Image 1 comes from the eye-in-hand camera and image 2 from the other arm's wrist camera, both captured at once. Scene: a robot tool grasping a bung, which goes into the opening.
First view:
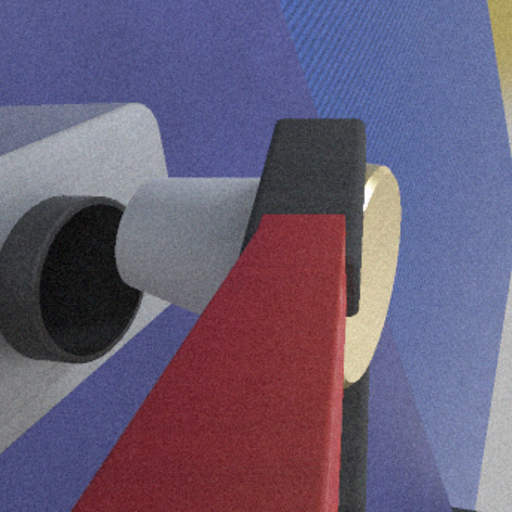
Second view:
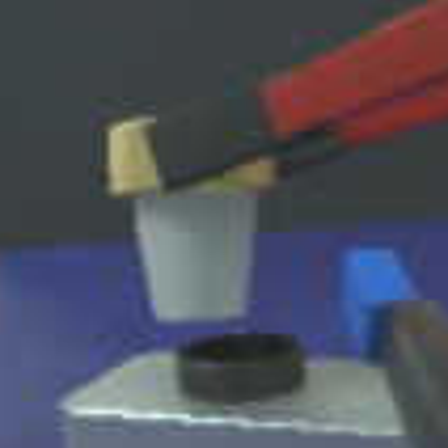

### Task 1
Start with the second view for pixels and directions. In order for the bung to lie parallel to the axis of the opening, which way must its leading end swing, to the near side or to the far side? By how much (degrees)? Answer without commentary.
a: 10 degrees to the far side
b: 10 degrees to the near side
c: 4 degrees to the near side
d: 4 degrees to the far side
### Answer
a
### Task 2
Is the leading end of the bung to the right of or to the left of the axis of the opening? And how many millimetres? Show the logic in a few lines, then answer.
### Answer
Leading end at (200, 317), opening at (238, 347)
Gap along the axis ≈ 7.9 mm
Pushed straight in, it lands at (203, 354)
Its miss has a component of 35.1 px left
Scale that way ≈ 4.9 px/mm
Offset = 35.1 / 4.9 = 7.2 mm
Answer: left, 7.2 mm
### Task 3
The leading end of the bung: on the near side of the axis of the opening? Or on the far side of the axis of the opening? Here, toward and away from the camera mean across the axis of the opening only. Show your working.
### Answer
The second view: leading end at (200, 317), opening at (238, 347)
The first view: leading end at (148, 232), opening at (96, 278)
Let g be the gap along the axis, d the offset away from the second view's camera, and s the offset to the right in the second view
s ≈ -7.2 mm
In the second view it looks 6.6 mm out along the axis: 0.97 g + 0.26 d = 6.6
In the first view it looks -7.9 mm across the axis (down is positive): 0.58 d + 0.81 s = -7.9
Solving: g = 7.8 mm, d = -3.6 mm
Answer: near side
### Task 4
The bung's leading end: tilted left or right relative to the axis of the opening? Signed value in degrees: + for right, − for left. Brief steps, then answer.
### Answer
Leading end at (200, 317)
20 mm back along its center line: (195, 217)
If it were straight, that would be at (192, 218)
The difference has a component of 2.8 px right
At about 5.01 px/mm, that's 2.8 / 5.01 = 0.6 mm
Its tail end leans asin(0.6 / 20) = 2° that way, so its leading end points left
Answer: -2
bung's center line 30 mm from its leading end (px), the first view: (320, 265)
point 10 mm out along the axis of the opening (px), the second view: (234, 300)
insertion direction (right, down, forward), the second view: [0.09, 0.98, 0.18]
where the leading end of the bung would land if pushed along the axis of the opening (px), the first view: (109, 230)
